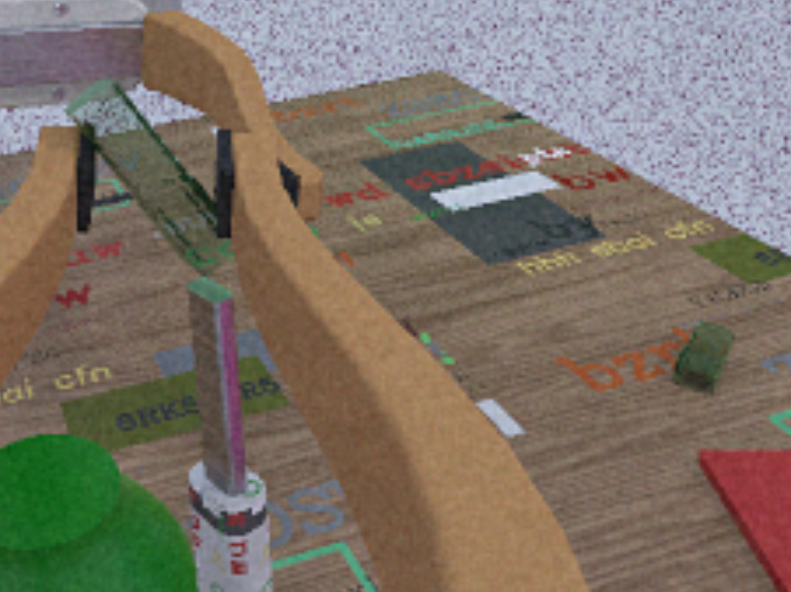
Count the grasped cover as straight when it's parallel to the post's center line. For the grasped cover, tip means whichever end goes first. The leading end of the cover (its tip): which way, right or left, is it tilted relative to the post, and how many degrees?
Right, 31°
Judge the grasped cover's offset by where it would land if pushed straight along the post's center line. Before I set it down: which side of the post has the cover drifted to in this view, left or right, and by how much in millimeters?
Right, 1.0 millimeters
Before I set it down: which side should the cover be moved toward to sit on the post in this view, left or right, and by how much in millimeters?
Left, 1.0 millimeters
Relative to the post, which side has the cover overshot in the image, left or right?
Right
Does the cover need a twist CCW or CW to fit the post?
It needs a 14° twist CCW.
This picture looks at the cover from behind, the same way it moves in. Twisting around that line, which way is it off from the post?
Clockwise.
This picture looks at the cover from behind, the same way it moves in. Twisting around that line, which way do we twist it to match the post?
Counterclockwise.
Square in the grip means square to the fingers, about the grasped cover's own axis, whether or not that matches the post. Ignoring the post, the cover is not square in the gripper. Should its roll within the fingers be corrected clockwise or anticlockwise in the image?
Clockwise
